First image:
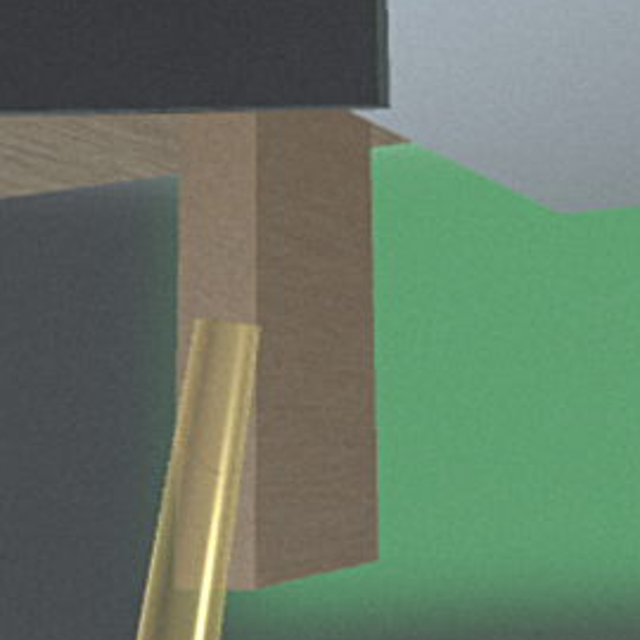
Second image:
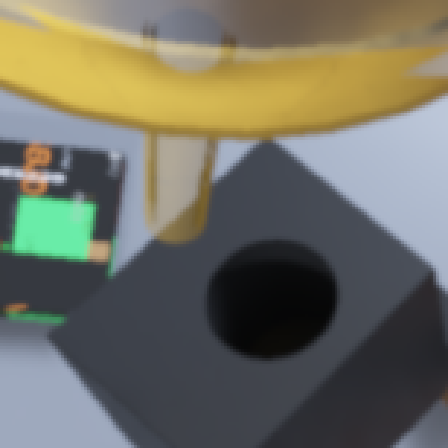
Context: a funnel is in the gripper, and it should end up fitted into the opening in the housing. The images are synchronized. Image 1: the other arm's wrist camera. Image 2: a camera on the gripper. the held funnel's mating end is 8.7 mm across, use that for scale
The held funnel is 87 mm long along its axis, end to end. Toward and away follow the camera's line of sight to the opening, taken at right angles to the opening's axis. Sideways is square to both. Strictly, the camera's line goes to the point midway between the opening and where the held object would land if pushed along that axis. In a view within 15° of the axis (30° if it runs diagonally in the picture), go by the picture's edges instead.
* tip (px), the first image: (228, 322)
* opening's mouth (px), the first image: (165, 112)
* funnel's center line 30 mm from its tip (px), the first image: (184, 601)
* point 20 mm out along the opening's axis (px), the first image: (172, 302)
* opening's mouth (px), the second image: (272, 298)
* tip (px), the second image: (175, 217)
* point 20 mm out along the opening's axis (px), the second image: (244, 231)
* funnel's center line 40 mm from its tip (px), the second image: (190, 34)
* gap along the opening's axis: 23 mm
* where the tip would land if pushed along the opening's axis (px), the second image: (214, 297)
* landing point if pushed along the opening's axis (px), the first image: (221, 111)

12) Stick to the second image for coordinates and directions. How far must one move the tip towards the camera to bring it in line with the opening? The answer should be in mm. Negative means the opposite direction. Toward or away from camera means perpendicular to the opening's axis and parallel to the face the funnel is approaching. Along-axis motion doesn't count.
3

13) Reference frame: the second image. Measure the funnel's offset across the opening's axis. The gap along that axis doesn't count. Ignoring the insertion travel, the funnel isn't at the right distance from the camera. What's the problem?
It's too far from the camera.

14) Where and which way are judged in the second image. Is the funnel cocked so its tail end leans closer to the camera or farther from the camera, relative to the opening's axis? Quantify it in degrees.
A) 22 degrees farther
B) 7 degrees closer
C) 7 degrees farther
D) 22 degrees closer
B

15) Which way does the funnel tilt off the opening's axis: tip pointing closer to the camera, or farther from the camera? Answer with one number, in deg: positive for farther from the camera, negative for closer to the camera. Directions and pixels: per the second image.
7

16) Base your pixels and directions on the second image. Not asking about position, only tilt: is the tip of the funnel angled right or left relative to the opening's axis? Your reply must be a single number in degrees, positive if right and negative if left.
-13

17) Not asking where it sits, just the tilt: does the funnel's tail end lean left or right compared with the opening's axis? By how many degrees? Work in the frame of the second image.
right, 13 degrees
